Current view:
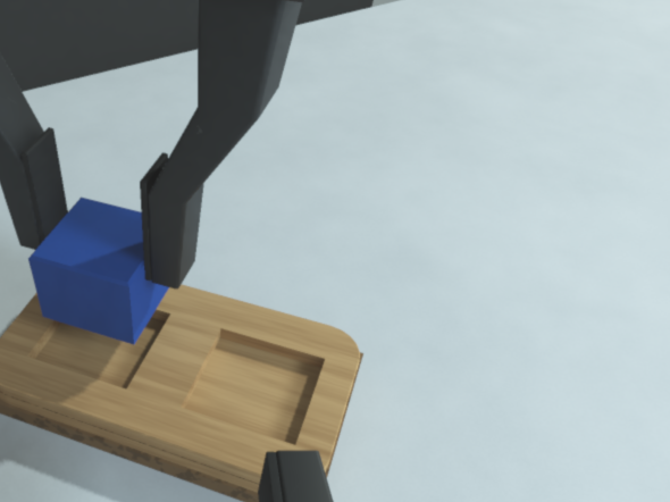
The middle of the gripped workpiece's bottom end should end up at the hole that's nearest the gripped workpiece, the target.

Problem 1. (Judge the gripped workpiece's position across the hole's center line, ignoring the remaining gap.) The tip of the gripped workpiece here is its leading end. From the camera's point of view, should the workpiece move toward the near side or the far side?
Toward the near side.
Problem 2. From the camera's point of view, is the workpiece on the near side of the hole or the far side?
The far side.
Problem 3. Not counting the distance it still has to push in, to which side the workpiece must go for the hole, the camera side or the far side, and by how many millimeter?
To the camera side, 7 mm.
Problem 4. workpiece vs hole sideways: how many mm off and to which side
5 mm, right
